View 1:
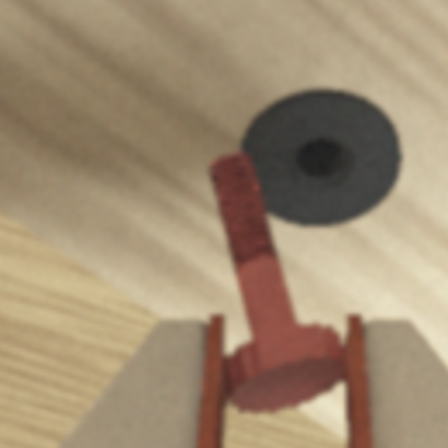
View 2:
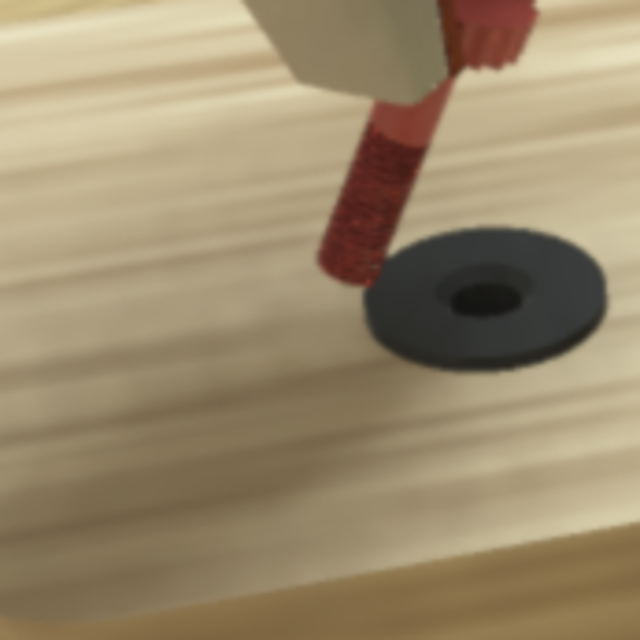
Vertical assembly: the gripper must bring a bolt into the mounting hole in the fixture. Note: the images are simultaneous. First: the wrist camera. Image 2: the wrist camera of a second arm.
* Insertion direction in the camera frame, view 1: [-0.05, -0.47, 0.88]
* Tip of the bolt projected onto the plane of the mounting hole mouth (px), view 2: [355, 339]
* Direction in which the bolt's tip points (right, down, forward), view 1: [-0.26, -0.73, 0.63]
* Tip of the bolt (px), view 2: [346, 268]

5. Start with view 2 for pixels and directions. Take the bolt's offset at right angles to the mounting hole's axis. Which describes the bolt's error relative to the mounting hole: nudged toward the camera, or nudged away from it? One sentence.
It's nudged toward the camera.
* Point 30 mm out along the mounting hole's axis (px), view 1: [354, 433]
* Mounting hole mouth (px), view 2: [485, 290]

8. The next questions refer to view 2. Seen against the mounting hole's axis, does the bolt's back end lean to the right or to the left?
Right

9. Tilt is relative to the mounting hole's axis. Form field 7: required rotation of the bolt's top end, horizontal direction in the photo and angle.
Left, 24°
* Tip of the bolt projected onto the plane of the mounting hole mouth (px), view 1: [229, 130]
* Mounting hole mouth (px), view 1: [320, 163]
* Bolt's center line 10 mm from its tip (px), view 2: [400, 127]
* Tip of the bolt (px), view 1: [229, 164]

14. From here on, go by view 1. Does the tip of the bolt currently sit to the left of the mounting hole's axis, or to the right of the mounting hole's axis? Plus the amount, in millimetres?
8.1 mm left

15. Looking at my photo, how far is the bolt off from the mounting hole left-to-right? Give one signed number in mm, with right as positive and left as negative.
-8.1 mm
